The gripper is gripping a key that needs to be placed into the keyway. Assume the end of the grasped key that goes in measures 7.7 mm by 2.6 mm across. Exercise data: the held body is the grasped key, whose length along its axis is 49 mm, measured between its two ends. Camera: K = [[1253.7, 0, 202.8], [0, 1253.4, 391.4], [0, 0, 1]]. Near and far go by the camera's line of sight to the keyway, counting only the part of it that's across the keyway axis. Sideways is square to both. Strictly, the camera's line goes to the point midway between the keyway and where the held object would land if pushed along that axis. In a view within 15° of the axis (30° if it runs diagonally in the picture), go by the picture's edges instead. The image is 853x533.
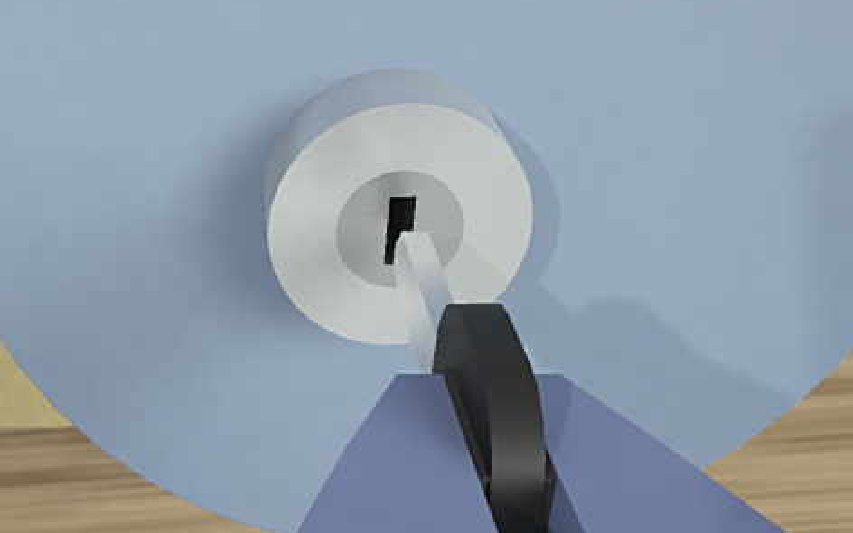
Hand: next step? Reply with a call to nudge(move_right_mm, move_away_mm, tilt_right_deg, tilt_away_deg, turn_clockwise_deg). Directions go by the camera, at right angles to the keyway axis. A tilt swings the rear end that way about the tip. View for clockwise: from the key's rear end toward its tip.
nudge(0.0, 0.0, 0, 0, 0)
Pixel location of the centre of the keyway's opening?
(399, 230)
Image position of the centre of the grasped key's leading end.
(407, 254)
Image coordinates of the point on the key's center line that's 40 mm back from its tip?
(482, 485)
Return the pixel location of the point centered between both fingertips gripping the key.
(465, 440)
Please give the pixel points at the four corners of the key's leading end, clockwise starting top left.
(395, 244), (421, 244), (419, 264), (393, 264)
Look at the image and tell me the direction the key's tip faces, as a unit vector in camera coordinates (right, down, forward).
[0.00, -0.53, 0.85]
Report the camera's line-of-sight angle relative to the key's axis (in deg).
27°
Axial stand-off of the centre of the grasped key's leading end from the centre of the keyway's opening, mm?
5.8 mm
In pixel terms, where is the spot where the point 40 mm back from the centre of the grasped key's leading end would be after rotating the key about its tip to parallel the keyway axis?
(483, 485)
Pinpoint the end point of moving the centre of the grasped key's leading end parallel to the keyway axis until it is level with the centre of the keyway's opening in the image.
(399, 230)
